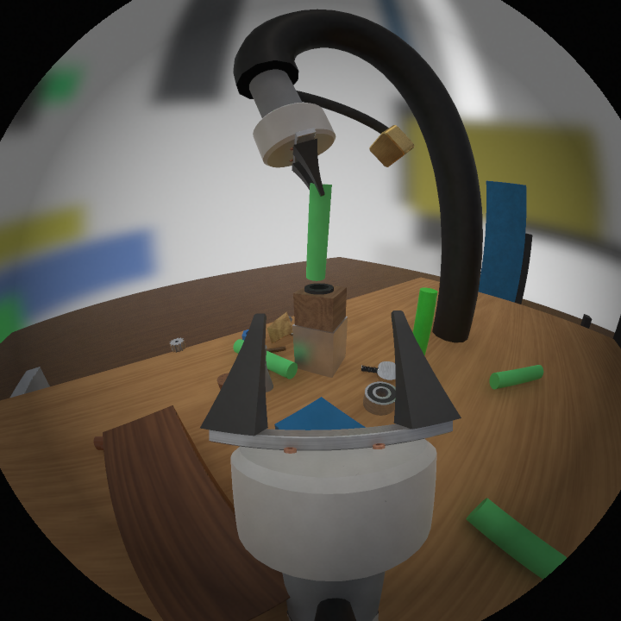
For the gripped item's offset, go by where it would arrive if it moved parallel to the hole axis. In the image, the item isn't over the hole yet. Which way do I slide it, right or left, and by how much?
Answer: Right, 4 mm
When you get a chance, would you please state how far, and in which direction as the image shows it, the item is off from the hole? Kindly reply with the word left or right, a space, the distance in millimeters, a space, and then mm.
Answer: left 4 mm
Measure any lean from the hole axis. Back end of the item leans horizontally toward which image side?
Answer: Right
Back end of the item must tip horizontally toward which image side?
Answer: Left
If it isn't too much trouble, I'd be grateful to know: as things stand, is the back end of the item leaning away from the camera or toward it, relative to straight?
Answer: Toward
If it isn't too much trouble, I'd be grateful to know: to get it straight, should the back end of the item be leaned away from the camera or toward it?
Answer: Away
